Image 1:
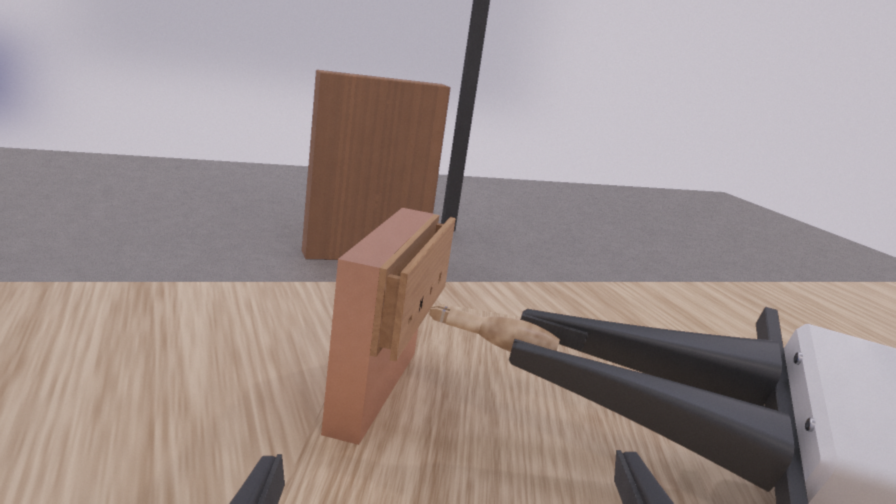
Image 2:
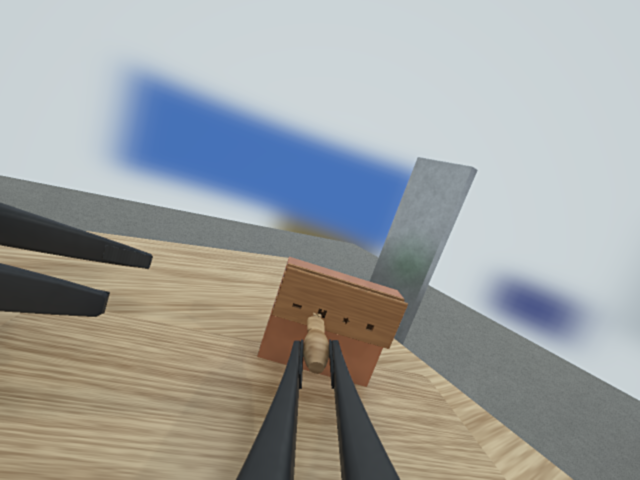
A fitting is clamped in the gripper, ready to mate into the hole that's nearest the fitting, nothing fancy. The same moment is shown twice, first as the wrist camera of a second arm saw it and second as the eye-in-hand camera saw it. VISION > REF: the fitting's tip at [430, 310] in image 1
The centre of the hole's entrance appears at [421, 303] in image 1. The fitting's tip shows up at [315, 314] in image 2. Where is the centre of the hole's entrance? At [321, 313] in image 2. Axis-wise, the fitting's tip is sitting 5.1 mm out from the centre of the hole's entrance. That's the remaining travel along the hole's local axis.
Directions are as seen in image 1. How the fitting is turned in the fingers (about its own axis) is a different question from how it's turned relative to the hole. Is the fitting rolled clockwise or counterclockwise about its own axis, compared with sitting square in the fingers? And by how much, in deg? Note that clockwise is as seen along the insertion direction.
Can't tell exactly from this view: somewhere between 36° clockwise and 4° clockwise. A closer look or another angle would help.
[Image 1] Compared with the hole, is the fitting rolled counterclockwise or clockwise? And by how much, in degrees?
Hard to tell from this view: probably between 28° clockwise and 5° counterclockwise. A closer look or another angle would help.
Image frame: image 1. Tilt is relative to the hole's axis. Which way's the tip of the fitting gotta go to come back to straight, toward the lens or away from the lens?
Away
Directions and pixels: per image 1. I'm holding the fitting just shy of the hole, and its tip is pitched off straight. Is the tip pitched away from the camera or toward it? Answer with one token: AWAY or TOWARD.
TOWARD
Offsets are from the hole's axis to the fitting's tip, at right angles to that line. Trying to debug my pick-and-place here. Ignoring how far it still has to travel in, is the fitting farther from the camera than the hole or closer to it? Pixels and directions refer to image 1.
Closer
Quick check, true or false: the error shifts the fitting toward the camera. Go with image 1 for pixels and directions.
True
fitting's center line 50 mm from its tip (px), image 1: [548, 345]
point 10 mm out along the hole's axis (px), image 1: [444, 309]
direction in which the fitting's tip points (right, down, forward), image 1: [-0.95, -0.27, 0.14]
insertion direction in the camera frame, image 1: [-0.97, -0.20, 0.16]
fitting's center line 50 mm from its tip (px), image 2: [316, 363]
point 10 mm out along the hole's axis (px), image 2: [322, 320]
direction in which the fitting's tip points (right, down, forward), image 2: [0.00, -0.30, 0.95]
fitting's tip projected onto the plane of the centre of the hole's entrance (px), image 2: [315, 311]
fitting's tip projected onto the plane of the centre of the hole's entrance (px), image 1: [418, 307]
